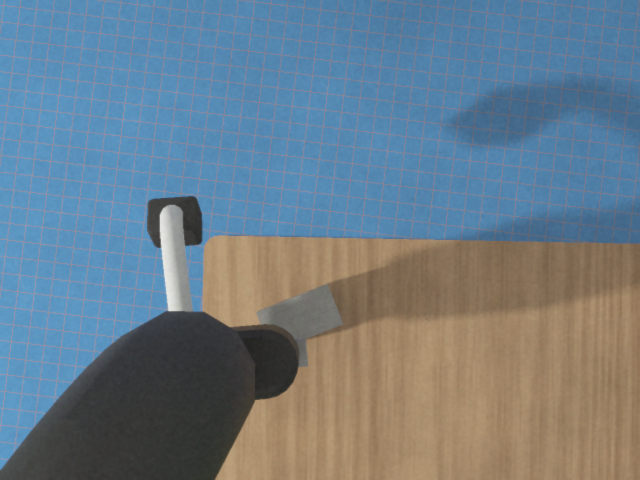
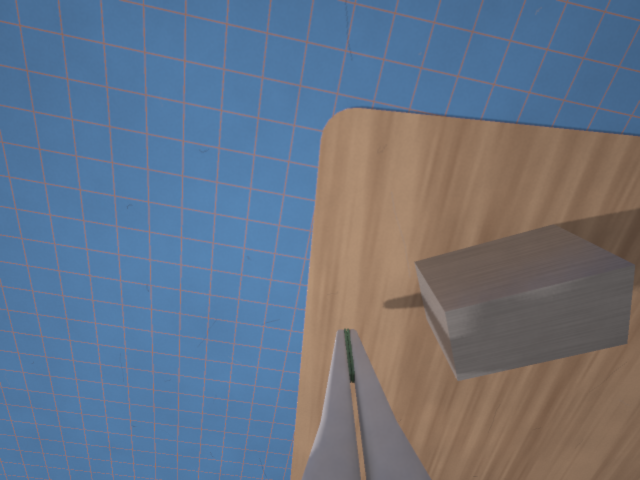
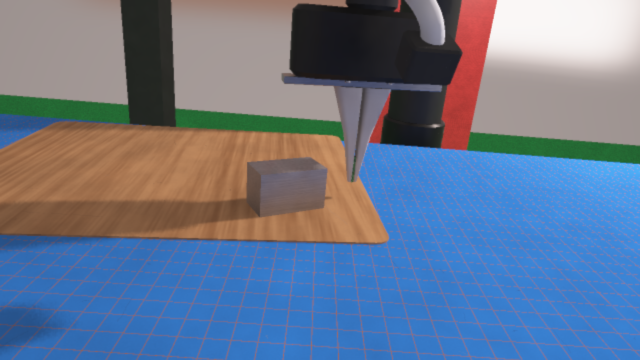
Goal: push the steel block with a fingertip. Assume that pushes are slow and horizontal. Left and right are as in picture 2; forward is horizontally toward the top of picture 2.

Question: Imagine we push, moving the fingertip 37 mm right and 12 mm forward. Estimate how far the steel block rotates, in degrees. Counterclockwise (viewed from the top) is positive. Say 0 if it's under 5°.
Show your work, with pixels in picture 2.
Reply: The push goes from (346, 332) to (441, 308).
In picture 2, it goes mostly right.
The center of mass is at (508, 298). Projected to the push's height, it's at (503, 293).
The push's line passes through the center of mass.
Pushing right, through the center of mass, slides it with almost no turn.
Answer: 0

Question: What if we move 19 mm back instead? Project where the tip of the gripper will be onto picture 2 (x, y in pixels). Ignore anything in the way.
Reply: (344, 367)
